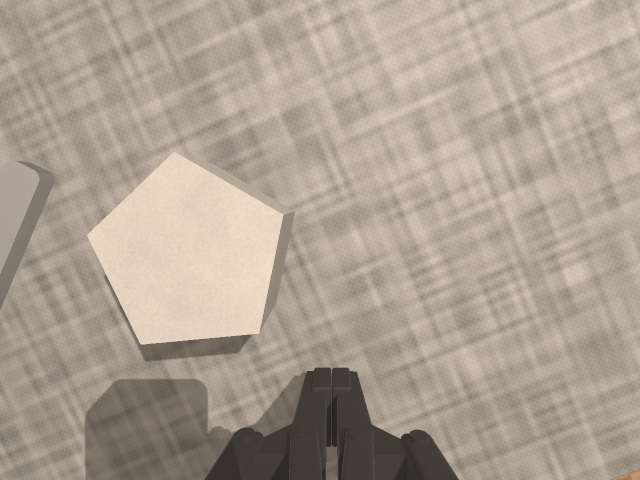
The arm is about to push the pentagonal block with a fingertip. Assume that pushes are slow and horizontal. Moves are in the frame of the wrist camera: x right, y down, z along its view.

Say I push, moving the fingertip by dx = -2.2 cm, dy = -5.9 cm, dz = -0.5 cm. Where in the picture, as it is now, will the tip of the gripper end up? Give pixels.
(269, 232)

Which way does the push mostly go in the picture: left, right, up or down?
up

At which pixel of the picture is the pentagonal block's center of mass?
(208, 249)

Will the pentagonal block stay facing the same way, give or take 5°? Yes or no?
No

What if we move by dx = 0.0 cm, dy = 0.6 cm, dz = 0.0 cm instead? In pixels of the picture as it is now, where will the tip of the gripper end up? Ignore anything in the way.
(331, 410)

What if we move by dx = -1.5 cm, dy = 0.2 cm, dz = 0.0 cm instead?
(291, 398)

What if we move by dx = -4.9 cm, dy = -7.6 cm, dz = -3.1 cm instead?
(166, 170)
